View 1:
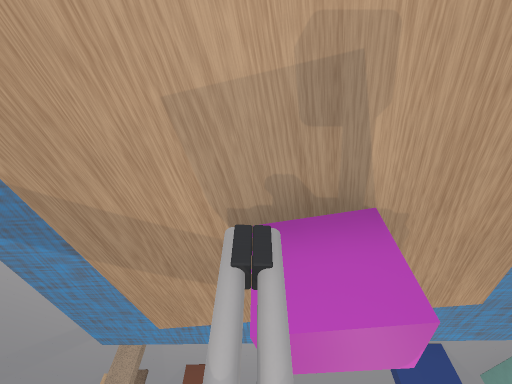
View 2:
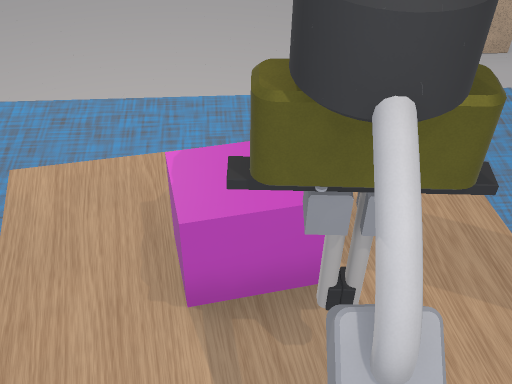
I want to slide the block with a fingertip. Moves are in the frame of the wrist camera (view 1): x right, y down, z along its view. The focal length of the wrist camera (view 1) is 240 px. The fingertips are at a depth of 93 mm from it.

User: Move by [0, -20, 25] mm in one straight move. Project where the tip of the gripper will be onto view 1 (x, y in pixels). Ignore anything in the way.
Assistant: [253, 187]

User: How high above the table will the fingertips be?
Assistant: 31 mm

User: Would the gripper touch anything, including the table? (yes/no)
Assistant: no
